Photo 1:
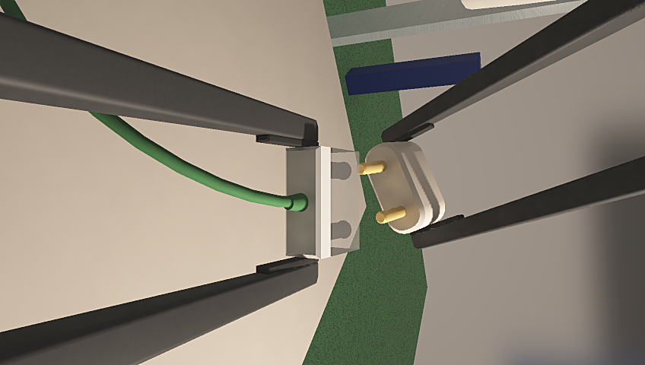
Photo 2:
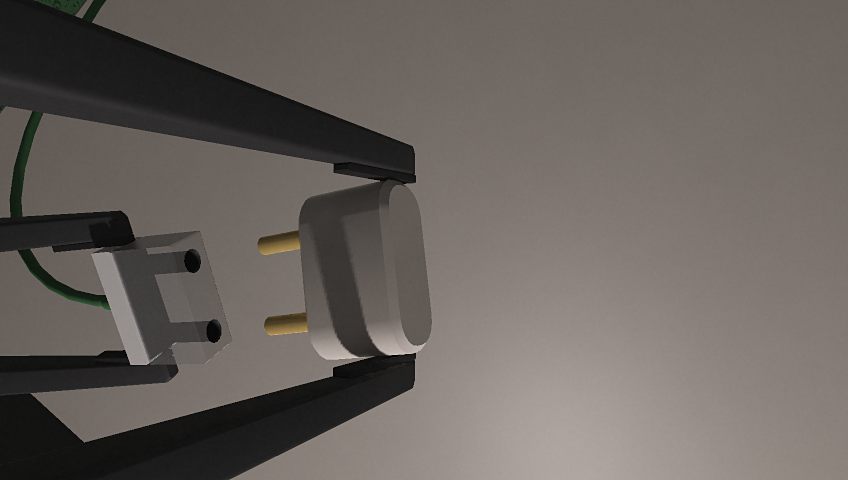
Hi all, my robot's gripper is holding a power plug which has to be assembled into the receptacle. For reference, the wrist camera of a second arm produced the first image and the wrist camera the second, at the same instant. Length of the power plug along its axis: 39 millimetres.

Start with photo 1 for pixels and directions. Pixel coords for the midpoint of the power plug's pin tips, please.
(370,193)

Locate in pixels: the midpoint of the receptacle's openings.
(343,200)

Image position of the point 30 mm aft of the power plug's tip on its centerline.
(407,185)

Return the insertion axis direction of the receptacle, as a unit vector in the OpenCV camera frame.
[-0.52, 0.00, -0.85]

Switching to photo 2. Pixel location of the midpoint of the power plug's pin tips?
(265,285)

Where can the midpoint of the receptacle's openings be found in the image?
(203,296)

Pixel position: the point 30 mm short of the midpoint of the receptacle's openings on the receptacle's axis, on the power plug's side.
(310,289)

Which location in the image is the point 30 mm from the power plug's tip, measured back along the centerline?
(374,269)

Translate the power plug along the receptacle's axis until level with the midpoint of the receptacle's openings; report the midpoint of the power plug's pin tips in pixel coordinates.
(199,290)

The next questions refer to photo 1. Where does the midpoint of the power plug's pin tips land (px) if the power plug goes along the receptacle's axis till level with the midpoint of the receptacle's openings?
(345,193)

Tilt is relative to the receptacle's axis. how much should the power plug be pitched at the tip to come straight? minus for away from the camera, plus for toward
+6°

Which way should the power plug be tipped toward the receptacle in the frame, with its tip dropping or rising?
rising

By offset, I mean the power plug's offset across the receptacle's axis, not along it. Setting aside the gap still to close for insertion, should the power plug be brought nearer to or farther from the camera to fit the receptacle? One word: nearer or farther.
farther

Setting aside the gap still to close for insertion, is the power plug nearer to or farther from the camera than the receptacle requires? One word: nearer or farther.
nearer

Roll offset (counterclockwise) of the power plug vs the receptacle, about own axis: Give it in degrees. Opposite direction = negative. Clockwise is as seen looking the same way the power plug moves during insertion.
-23
